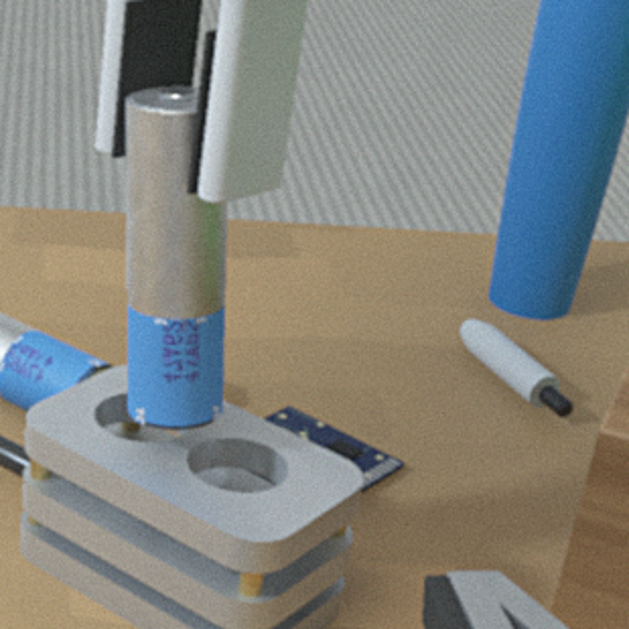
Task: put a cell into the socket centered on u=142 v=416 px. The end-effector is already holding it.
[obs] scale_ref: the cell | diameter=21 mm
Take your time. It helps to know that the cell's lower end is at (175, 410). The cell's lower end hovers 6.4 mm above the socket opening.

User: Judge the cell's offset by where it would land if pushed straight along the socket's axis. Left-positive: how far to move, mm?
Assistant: 7 mm
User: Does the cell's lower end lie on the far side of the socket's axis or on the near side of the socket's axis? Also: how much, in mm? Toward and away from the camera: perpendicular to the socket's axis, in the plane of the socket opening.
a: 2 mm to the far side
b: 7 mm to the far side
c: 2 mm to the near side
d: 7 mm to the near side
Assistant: d
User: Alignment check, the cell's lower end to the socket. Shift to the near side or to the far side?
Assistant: far side
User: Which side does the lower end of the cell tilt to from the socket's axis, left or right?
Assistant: right
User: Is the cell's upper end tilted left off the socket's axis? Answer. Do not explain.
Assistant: yes
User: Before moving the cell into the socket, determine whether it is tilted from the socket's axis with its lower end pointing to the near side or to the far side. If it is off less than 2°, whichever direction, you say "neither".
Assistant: near side
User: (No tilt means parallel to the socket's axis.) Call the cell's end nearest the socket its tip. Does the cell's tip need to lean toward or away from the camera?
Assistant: It needs to lean away from the camera.
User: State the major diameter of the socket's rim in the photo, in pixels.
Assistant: 98 px
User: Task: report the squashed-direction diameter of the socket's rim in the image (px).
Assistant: 49 px
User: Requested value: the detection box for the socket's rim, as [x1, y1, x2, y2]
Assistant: [94, 392, 191, 442]
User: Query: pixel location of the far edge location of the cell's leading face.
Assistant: (177, 390)
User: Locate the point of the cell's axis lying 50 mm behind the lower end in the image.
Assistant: (177, 193)
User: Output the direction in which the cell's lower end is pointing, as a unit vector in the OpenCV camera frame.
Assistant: [0.00, 0.91, 0.42]
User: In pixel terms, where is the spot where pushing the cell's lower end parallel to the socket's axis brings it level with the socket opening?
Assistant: (173, 435)
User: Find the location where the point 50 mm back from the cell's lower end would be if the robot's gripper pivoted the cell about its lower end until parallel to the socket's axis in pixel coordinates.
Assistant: (198, 200)
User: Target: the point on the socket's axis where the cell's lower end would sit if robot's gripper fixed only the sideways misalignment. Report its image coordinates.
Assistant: (145, 392)
